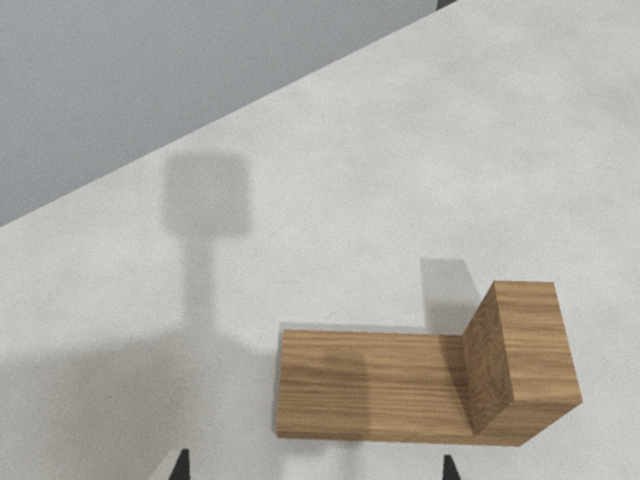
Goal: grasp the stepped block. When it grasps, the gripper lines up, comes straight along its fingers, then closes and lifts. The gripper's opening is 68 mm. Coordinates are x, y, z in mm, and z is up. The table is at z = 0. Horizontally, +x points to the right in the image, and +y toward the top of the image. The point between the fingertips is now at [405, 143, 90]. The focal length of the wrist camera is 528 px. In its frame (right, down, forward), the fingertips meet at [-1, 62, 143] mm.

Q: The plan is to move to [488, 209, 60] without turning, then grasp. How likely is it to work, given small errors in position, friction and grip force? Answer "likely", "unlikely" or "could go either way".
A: likely
